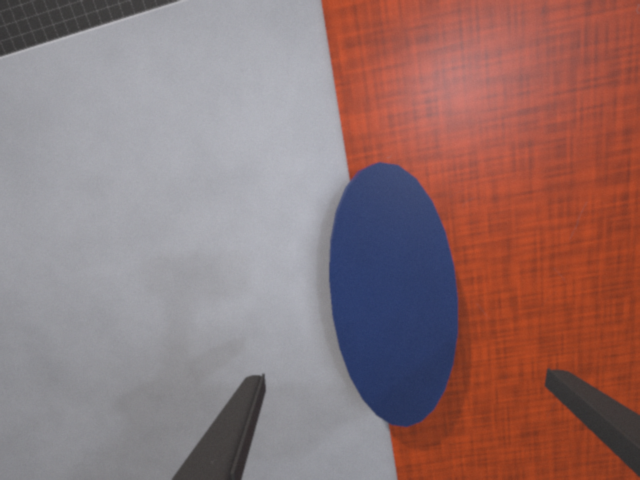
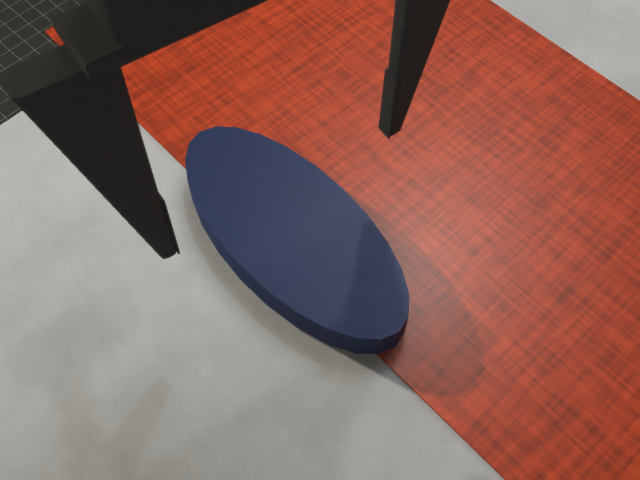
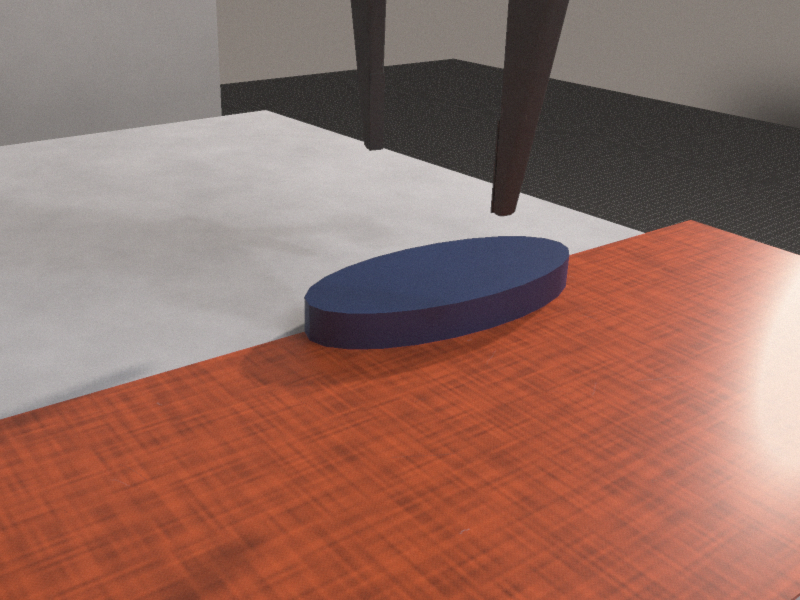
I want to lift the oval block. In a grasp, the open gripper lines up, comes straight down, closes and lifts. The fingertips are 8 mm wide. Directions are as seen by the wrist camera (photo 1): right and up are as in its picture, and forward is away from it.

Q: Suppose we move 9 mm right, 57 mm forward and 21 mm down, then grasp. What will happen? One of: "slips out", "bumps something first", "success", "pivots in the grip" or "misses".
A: success

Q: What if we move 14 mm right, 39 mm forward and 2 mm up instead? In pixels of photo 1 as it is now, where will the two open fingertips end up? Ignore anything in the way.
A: [306, 341] and [512, 337]
